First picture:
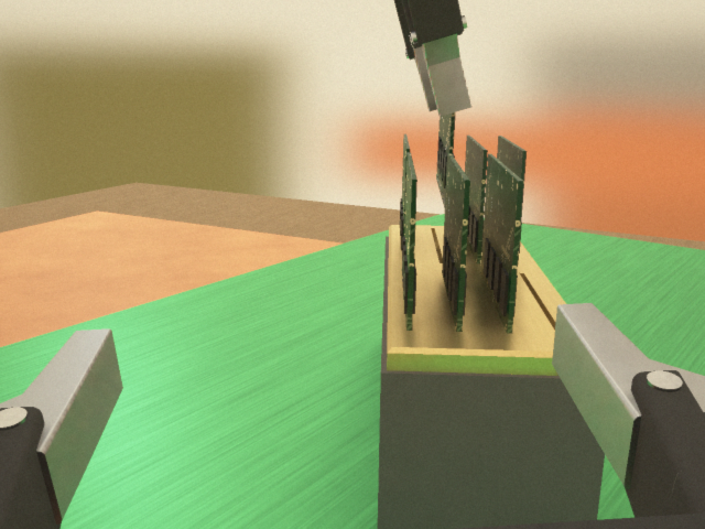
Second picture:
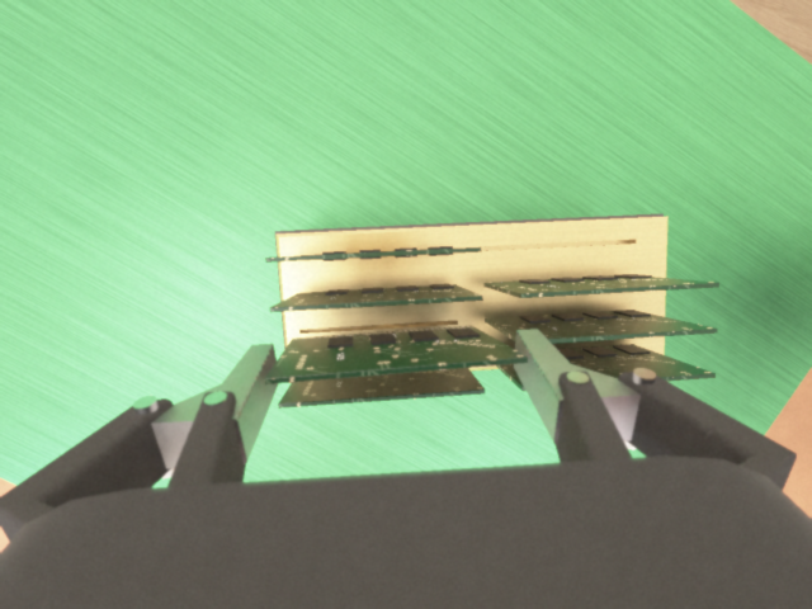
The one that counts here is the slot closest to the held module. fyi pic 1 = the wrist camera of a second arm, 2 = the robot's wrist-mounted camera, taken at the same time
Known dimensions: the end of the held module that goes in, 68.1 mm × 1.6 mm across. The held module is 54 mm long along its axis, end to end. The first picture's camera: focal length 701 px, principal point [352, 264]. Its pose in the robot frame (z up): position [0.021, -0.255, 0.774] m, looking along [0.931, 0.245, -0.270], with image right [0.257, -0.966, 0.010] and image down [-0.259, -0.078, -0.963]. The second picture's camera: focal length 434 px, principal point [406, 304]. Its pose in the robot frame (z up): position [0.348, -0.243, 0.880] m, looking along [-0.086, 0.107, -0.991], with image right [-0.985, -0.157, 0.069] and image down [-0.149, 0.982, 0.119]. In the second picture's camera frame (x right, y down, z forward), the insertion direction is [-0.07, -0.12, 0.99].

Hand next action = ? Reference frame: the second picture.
Tilt the held module's rear end 4 deg to the left, pivoting on its leading end. Shift the held module 1.7 mm to the left and 1.5 mm toward the bottom of the picture. Then guide it straight in.
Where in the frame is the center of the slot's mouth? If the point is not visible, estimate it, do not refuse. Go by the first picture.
[436, 243]
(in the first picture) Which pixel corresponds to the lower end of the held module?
[442, 195]
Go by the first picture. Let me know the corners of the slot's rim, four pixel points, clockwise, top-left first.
[430, 228], [434, 228], [444, 262], [439, 262]
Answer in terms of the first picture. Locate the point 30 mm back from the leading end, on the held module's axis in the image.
[445, 129]
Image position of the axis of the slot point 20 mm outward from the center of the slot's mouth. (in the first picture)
[438, 202]
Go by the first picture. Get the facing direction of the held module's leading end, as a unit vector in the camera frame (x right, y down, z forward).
[-0.01, 0.94, 0.33]
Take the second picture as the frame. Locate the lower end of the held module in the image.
[384, 333]
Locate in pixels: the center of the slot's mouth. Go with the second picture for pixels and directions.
[379, 326]
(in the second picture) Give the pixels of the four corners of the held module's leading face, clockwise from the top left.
[295, 337], [468, 325], [468, 329], [296, 341]
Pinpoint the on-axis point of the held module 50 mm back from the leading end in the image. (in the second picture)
[399, 366]
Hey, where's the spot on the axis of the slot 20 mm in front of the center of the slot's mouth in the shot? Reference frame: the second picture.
[379, 335]
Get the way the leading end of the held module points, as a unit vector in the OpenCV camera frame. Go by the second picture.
[-0.13, -0.11, 0.99]
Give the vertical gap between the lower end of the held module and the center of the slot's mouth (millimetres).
23.6 mm
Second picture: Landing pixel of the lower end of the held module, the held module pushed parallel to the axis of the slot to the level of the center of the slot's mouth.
[383, 323]
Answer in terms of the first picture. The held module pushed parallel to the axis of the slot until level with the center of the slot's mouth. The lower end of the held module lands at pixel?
[440, 244]
